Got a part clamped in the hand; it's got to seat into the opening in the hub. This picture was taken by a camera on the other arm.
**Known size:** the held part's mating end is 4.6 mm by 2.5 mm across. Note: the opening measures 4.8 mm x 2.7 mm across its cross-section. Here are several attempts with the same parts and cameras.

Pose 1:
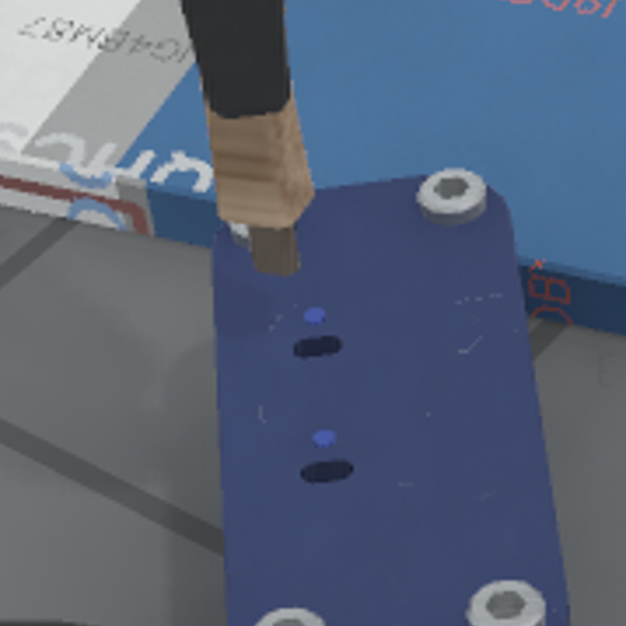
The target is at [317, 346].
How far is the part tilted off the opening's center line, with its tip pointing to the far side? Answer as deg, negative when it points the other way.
-6
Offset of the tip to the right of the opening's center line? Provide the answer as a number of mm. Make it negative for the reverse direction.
-2.4
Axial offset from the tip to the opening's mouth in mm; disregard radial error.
8.3 mm

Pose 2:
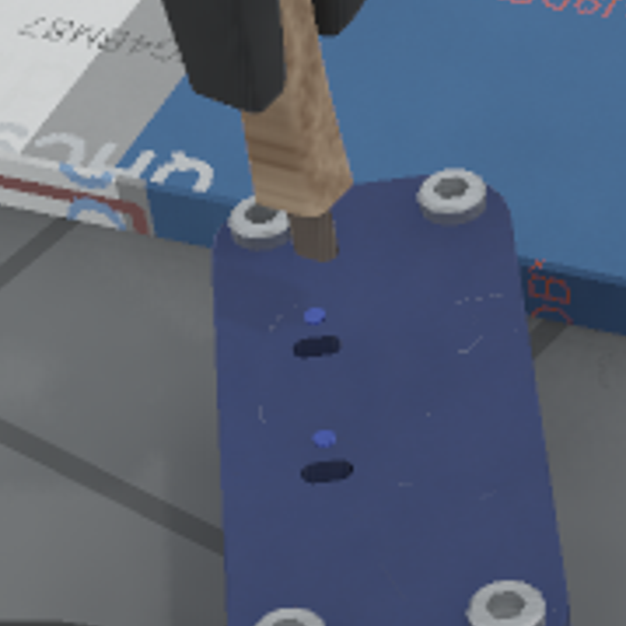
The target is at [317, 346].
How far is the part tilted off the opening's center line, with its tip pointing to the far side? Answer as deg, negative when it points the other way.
-4
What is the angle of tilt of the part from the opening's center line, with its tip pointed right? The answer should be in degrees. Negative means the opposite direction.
2
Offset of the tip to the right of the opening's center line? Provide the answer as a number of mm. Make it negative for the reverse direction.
1.5
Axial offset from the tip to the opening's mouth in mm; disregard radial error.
9.1 mm

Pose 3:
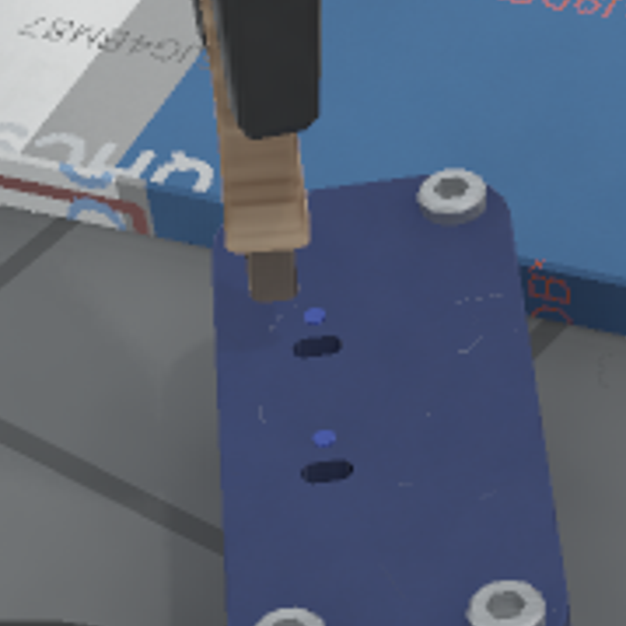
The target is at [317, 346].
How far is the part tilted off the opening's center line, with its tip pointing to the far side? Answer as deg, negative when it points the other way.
-6
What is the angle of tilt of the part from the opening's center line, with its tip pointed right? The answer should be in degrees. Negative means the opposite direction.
-4
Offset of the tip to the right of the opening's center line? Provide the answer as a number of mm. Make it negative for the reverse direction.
-3.1
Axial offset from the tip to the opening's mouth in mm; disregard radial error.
7.0 mm

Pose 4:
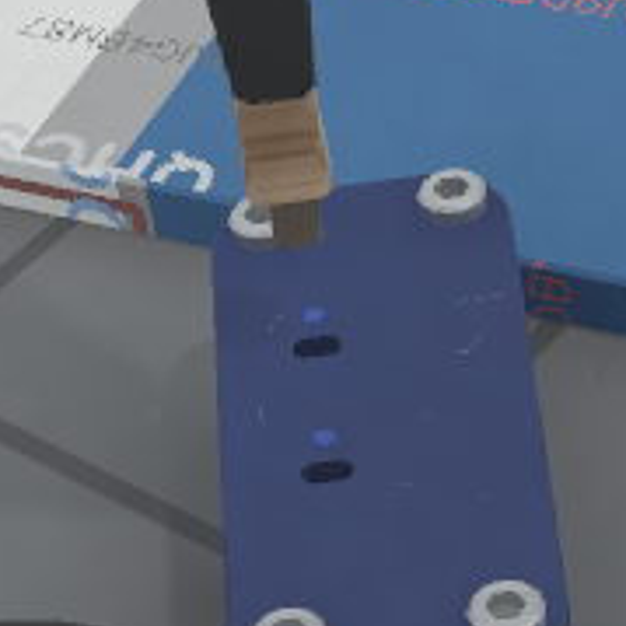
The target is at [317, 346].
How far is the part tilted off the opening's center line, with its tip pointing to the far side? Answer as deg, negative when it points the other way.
0
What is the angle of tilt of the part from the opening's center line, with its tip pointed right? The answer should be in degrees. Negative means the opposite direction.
0
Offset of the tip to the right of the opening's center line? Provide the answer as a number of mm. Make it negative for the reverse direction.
0.0
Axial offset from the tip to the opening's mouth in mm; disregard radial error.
13.4 mm

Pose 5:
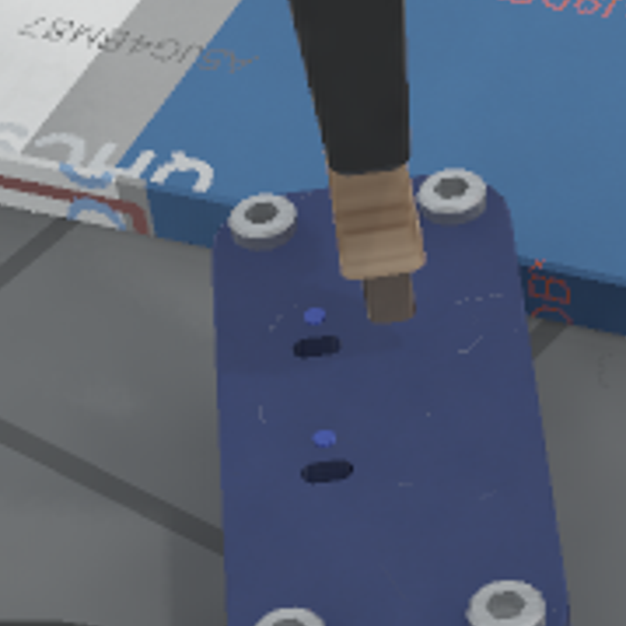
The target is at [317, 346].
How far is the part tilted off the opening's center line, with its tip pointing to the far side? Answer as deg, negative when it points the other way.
-4
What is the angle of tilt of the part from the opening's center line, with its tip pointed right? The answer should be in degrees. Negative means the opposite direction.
1
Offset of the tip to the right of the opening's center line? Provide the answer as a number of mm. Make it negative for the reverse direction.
7.5
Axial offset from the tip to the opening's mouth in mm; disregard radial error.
4.3 mm

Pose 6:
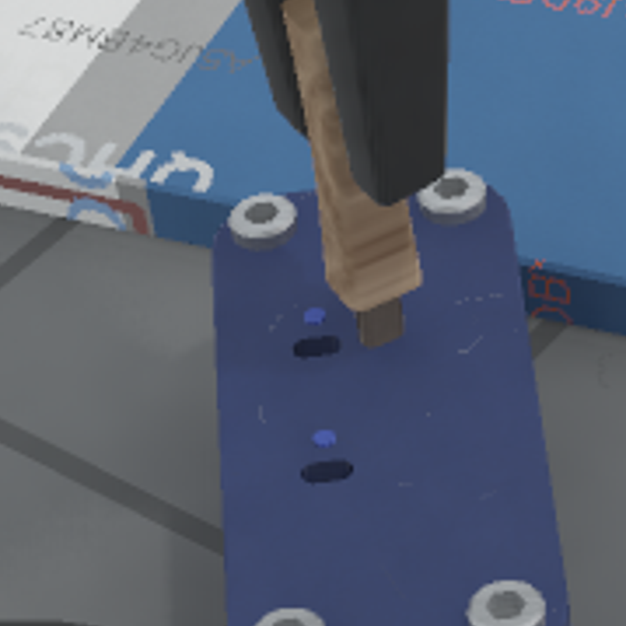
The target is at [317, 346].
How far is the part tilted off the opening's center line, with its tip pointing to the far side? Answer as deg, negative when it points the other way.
0
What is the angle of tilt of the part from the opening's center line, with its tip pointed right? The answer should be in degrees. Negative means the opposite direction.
0
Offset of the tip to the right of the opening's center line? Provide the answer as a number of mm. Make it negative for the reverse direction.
6.3
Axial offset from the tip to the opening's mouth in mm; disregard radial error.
0.2 mm

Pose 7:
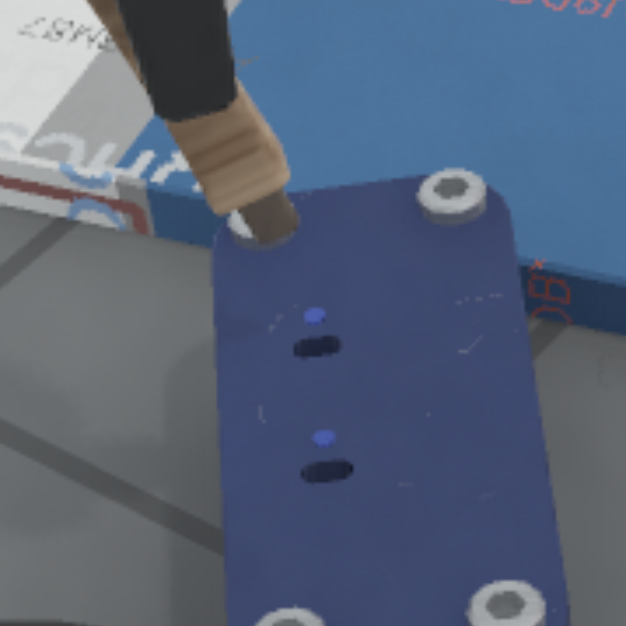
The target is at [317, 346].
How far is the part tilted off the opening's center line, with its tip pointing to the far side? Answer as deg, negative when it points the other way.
3
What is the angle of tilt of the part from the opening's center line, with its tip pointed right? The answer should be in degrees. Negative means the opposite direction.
16
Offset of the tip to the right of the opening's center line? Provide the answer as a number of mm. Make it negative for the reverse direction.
-1.7
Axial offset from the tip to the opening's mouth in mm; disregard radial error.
14.6 mm

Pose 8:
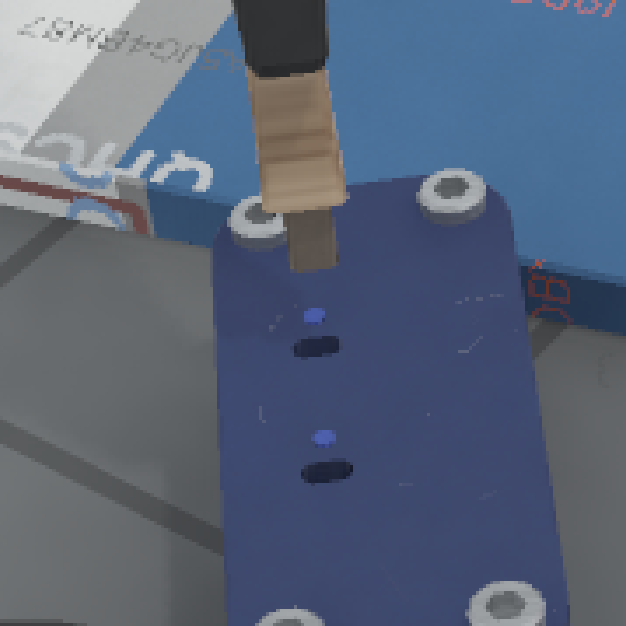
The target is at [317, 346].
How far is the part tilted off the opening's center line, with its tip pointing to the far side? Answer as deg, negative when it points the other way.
-15
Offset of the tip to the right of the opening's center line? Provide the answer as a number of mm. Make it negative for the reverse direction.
1.1
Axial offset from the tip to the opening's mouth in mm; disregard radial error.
10.0 mm
